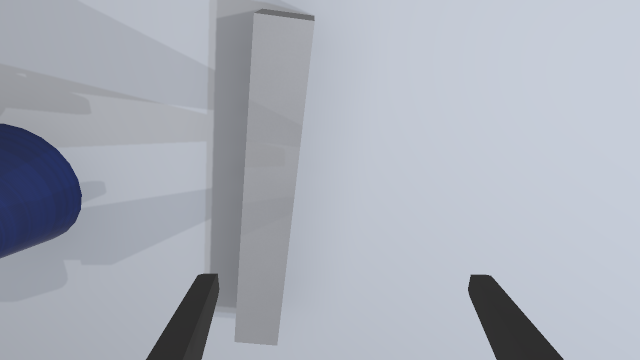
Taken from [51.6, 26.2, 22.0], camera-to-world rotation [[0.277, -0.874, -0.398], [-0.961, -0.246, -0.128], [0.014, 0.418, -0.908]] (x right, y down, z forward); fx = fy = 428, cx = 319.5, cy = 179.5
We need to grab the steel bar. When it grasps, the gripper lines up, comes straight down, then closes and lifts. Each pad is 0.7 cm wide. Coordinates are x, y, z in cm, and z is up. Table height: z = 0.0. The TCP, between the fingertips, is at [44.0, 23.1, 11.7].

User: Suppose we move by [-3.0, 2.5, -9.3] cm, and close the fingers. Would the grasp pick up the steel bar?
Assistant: Yes.

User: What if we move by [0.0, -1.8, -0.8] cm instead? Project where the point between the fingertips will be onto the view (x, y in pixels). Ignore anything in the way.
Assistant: [395, 277]

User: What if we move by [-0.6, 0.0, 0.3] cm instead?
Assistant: [339, 302]
